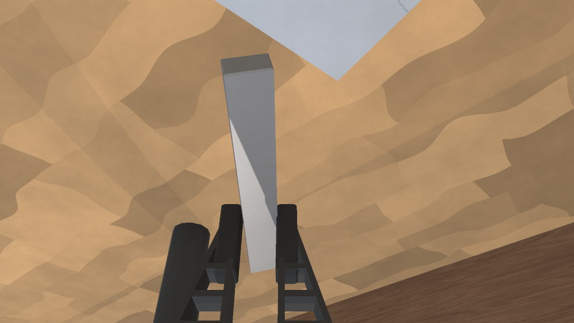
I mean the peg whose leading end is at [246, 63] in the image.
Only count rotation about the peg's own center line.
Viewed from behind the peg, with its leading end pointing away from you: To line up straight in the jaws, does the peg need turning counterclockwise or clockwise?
counterclockwise
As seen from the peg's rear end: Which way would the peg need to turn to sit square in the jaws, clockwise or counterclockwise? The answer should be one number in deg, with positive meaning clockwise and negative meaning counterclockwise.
-12.9
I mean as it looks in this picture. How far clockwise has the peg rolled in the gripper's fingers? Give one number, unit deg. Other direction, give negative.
-12.9
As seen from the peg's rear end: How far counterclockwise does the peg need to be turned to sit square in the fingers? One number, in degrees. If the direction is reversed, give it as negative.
12.9
